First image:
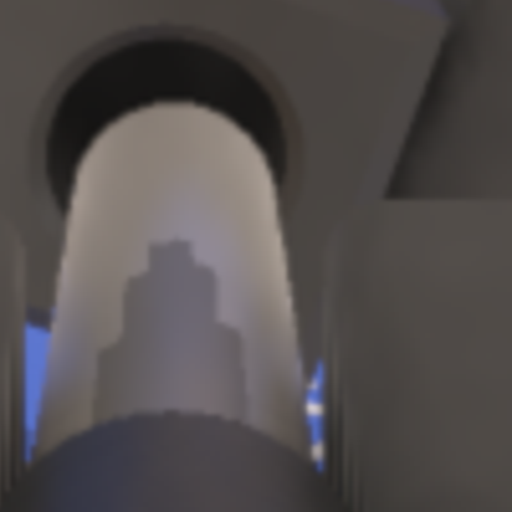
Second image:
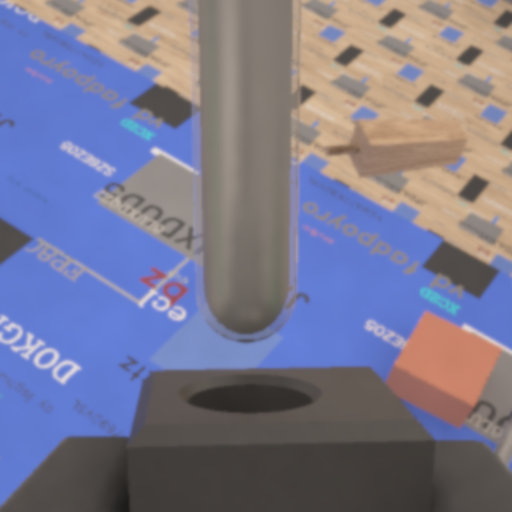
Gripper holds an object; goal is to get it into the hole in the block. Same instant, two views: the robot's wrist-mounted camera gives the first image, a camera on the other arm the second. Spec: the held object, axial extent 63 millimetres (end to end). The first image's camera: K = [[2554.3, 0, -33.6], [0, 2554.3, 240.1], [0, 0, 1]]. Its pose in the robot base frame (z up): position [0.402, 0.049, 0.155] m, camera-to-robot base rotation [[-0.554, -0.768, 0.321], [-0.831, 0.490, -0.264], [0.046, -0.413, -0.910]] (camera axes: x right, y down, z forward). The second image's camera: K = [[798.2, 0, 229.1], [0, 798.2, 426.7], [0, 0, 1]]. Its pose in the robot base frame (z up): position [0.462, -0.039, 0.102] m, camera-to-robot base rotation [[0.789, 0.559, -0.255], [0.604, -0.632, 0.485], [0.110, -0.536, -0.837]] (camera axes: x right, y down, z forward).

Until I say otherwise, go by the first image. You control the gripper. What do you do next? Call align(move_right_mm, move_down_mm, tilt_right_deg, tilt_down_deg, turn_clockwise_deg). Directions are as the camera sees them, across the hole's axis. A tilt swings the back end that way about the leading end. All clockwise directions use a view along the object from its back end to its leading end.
align(-0.4, 0.1, 0, 0, 0)
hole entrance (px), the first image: (165, 161)
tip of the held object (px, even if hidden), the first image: (173, 181)
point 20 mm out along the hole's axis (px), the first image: (163, 261)
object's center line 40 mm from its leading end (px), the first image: (172, 447)
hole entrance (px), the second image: (249, 392)
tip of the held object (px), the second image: (246, 340)
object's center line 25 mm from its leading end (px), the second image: (245, 59)
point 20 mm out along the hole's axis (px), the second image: (249, 182)
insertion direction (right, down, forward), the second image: [0.01, 0.95, 0.31]
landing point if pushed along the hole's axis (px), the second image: (246, 392)
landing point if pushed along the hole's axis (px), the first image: (173, 158)
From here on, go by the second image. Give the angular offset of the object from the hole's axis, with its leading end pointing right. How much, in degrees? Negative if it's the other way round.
0.0
